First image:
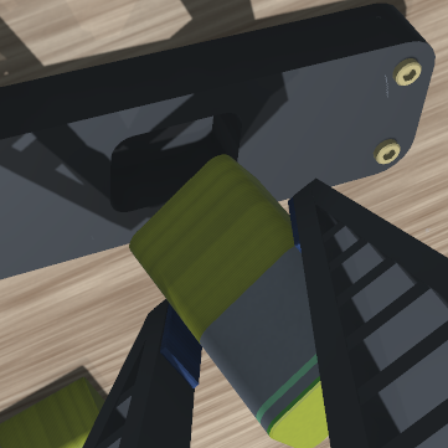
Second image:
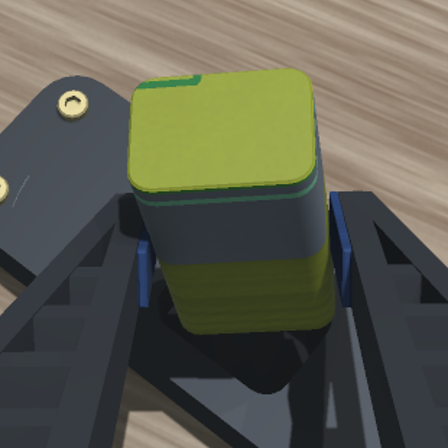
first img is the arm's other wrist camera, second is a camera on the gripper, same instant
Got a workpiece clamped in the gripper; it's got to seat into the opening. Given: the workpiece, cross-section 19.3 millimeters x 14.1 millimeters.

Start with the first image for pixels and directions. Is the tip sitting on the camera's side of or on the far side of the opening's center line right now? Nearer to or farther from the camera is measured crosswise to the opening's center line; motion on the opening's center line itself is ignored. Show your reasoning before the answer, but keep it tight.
The first image: tip at (194, 213), opening at (176, 163)
The second image: tip at (256, 280), opening at (243, 311)
Let g be the gap along the axis, d the offset away from the first image's camera, and s the offset to the right in the first image
s ≈ -1.4 mm
In the first image it looks 7.5 mm out along the axis: 0.76 g + 0.65 d = 7.5
In the second image it looks 3.8 mm out along the axis: 0.35 g + 0.91 d + 0.23 s = 3.8
Solving: g = 8.9 mm, d = 1.1 mm
=> Far side

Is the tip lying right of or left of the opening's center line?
Left

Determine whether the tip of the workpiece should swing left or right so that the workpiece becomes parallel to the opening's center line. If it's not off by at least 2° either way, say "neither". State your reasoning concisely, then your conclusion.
Tip at (194, 213)
20 mm back along its center line: (274, 310)
If it were straight, that would be at (255, 317)
The difference has a component of 19.3 px right
At about 7.58 px/mm, that's 19.3 / 7.58 = 2.5 mm
Its back end leans asin(2.5 / 20) = 7° that way, so its tip points left
=> Right

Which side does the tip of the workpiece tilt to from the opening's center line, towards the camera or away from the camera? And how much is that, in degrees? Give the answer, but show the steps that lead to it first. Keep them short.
Tip at (194, 213)
20 mm back along its center line: (274, 310)
If it were straight, that would be at (255, 317)
The difference has a component of 4.7 px away from the camera
At about 3.99 px/mm, that's 4.7 / 3.99 = 1.2 mm
Its back end leans asin(1.2 / 20) = 3° that way, so its tip points towards the camera
=> 3° towards

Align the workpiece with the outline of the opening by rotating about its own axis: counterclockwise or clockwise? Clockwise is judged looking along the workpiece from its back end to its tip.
Clockwise
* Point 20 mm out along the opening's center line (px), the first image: (234, 260)
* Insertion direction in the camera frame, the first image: [-0.41, -0.67, 0.62]
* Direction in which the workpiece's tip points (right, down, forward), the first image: [-0.53, -0.63, 0.57]
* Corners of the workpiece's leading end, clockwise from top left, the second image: (181, 234), (332, 226), (336, 329), (179, 336)
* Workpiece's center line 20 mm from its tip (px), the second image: (237, 200)
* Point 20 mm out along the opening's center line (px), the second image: (242, 252)
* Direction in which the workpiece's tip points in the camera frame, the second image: [0.15, 0.54, 0.83]
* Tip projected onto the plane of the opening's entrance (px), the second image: (256, 305)
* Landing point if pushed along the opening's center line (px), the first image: (170, 173)
